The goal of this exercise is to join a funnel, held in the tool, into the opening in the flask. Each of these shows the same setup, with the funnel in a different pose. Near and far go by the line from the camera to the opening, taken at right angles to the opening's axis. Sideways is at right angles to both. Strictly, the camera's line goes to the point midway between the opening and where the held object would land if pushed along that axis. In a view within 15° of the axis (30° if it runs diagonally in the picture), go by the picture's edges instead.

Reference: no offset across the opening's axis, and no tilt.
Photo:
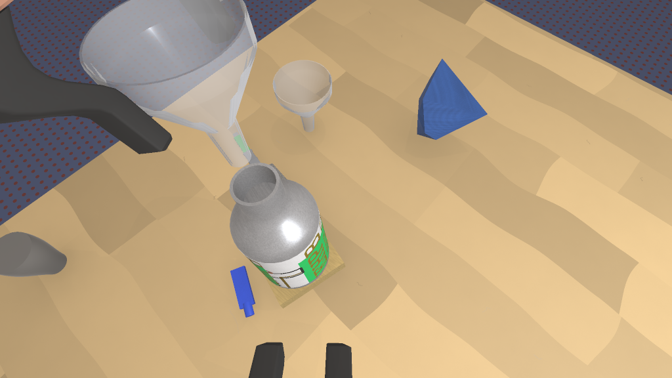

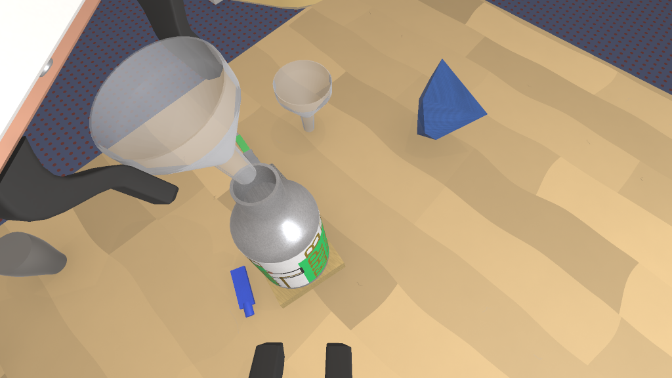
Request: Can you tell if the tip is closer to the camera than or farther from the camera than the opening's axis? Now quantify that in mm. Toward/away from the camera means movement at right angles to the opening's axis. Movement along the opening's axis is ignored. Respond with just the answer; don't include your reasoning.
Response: 1 mm farther
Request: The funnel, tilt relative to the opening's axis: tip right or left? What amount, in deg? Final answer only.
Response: 10.2° right
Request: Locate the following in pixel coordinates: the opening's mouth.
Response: (254, 183)

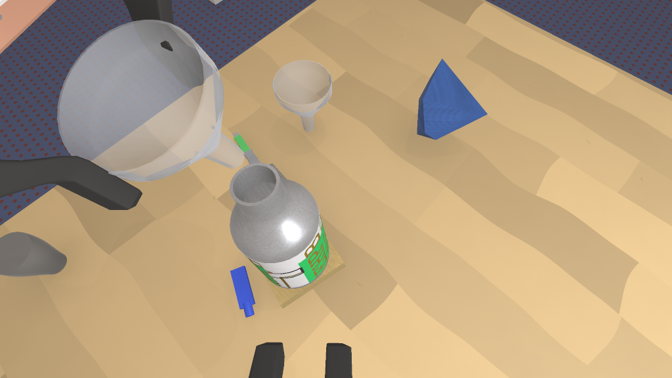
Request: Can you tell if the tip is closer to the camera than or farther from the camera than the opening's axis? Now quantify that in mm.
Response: 6 mm farther
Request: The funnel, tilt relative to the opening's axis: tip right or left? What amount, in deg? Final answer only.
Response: 14.4° right
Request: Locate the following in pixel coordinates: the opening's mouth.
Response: (254, 183)

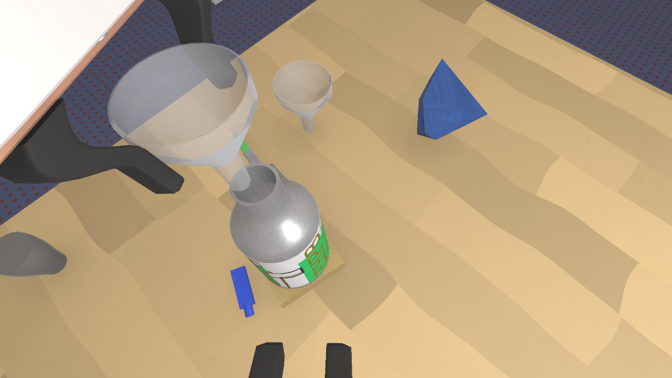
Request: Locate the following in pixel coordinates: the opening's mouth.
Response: (254, 183)

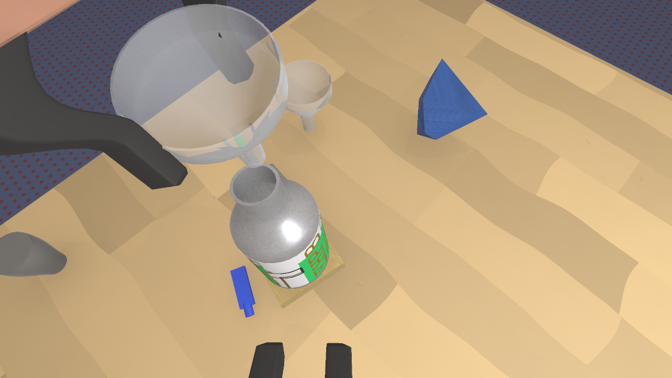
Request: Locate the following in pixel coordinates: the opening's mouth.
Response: (254, 183)
